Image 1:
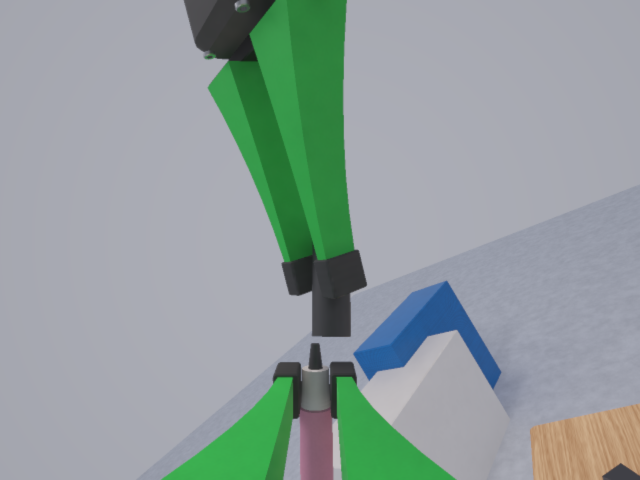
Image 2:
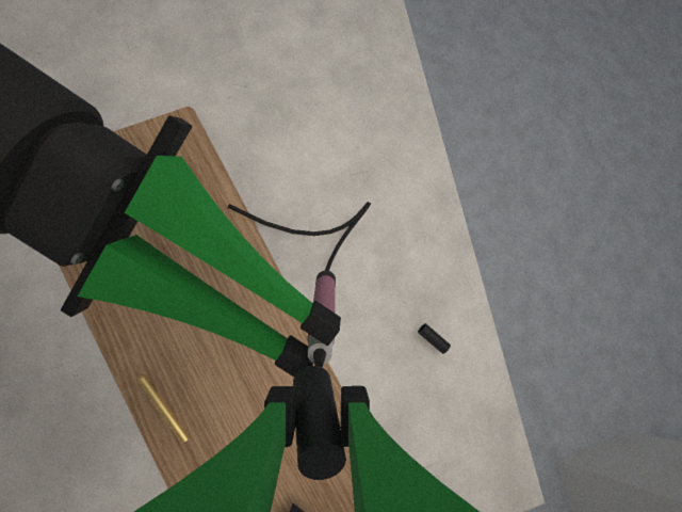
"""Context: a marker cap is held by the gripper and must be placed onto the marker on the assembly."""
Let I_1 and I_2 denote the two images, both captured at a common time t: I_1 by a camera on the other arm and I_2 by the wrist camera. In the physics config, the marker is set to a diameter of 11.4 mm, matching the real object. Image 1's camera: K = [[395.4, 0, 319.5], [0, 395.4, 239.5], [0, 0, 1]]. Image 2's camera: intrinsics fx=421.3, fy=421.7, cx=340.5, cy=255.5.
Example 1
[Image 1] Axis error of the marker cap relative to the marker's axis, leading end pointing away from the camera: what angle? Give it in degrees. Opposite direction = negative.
-10
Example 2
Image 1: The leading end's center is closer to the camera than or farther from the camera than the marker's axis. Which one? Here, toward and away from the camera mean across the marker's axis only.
Farther
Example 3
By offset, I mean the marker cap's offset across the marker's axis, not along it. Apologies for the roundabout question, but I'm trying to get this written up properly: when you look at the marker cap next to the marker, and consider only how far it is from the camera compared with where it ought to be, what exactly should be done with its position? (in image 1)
Move it closer to the camera
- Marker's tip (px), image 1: [315, 343]
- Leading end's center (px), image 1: [331, 336]
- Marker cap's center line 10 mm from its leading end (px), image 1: [331, 310]
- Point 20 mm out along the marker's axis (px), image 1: [314, 291]
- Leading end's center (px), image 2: [311, 381]
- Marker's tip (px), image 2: [318, 365]
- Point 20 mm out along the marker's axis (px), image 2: [316, 393]
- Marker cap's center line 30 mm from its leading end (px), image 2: [319, 438]
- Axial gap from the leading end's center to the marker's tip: 2.4 mm
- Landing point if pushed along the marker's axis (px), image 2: [312, 378]
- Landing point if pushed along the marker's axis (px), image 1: [331, 343]
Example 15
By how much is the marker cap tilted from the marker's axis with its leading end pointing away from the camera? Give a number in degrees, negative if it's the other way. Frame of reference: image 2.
-6
